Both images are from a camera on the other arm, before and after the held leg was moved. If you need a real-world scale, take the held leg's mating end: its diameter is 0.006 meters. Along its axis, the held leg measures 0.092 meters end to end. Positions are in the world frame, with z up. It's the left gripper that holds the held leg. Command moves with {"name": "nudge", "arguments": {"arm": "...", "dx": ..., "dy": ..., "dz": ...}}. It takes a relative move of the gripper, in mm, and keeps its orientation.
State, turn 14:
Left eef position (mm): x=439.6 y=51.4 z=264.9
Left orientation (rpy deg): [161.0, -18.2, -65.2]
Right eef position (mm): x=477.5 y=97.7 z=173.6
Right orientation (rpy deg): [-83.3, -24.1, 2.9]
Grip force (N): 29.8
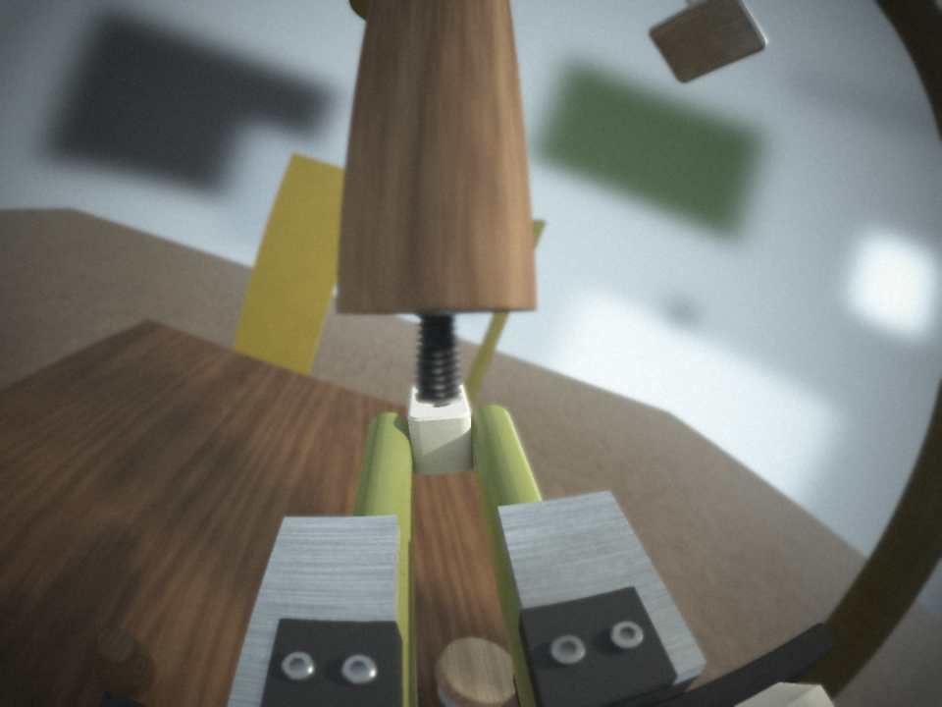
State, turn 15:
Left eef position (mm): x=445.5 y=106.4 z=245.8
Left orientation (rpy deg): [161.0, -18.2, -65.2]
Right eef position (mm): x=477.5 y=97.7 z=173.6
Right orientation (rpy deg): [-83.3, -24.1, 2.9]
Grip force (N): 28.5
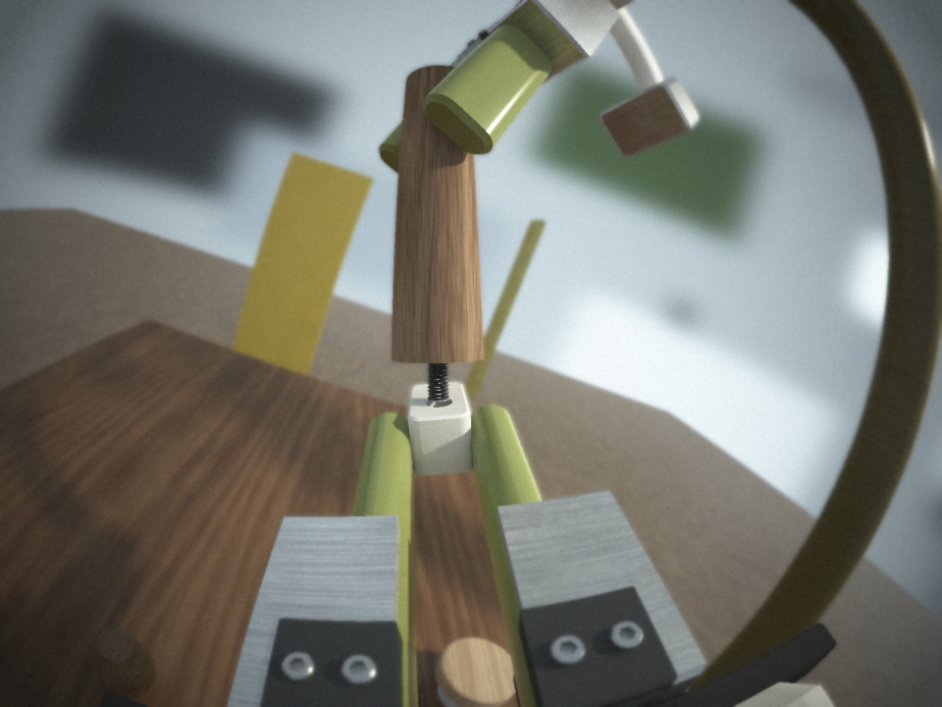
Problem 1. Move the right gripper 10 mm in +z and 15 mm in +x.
{"name": "nudge", "arguments": {"arm": "right", "dx": 15.0, "dy": 0.0, "dz": 10.0}}
